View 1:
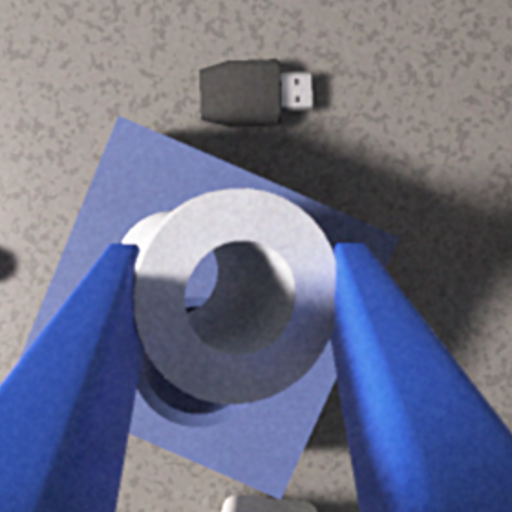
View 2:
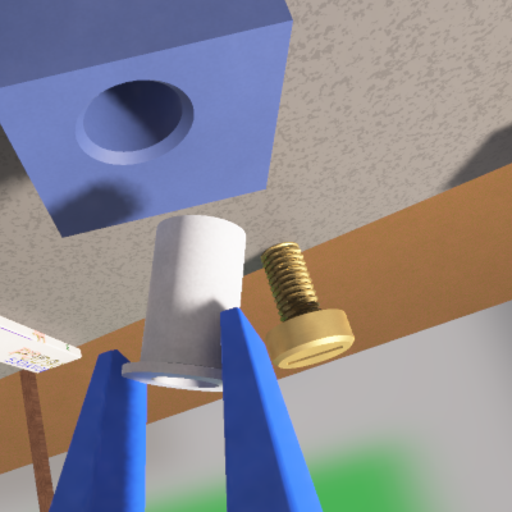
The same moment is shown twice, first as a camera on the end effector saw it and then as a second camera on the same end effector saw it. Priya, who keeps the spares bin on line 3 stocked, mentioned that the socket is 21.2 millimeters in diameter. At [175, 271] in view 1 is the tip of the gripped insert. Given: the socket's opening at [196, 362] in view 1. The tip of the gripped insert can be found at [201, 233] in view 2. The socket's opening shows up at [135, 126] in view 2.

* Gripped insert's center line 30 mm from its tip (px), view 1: [231, 294]
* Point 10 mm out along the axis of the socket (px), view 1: [191, 372]
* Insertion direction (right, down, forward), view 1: [0.04, -0.09, 0.99]
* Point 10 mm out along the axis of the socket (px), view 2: [145, 165]
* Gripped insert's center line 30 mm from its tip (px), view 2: [186, 364]
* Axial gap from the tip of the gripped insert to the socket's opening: 19.3 mm
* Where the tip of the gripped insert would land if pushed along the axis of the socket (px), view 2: [181, 163]
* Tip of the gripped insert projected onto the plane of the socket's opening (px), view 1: [187, 265]

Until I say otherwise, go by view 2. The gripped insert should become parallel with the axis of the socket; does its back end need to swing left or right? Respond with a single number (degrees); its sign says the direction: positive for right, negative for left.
21

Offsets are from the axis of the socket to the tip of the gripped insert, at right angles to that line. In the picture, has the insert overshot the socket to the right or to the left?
It has overshot to the right.

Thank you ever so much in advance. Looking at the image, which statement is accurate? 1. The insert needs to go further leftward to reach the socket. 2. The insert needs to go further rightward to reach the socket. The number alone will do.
1

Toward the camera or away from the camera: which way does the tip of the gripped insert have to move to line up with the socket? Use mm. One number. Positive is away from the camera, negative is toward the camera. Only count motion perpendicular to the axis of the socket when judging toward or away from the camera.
-17.0

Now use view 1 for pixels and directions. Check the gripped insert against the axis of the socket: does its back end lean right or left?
Right

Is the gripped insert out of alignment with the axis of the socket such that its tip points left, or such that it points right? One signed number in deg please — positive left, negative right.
21
